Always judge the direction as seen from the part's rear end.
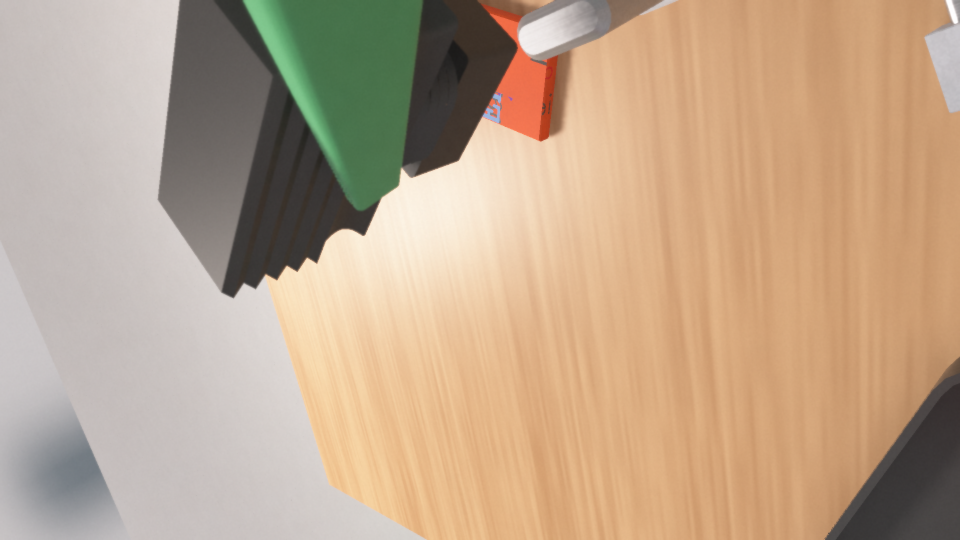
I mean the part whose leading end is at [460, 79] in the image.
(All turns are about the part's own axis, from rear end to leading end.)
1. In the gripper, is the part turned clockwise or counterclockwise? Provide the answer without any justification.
Clockwise
